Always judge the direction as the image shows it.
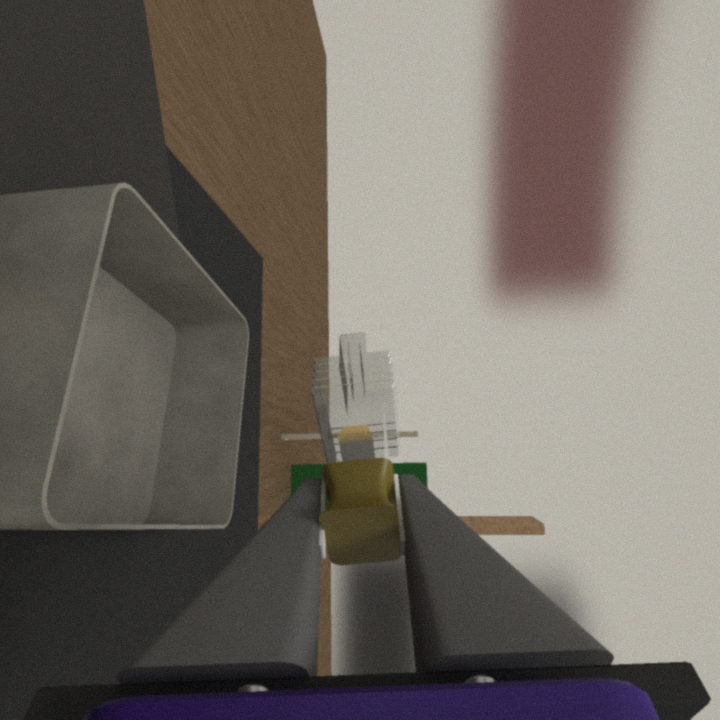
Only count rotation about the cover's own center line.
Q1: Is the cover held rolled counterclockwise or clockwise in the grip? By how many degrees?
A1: Counterclockwise, 5°
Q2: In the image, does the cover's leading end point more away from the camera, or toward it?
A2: Away
